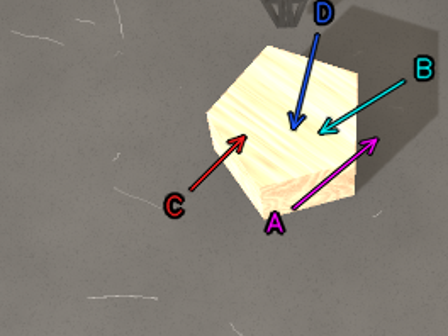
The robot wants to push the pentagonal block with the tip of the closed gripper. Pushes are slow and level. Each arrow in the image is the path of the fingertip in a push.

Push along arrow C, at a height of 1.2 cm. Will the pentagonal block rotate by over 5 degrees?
Yes.
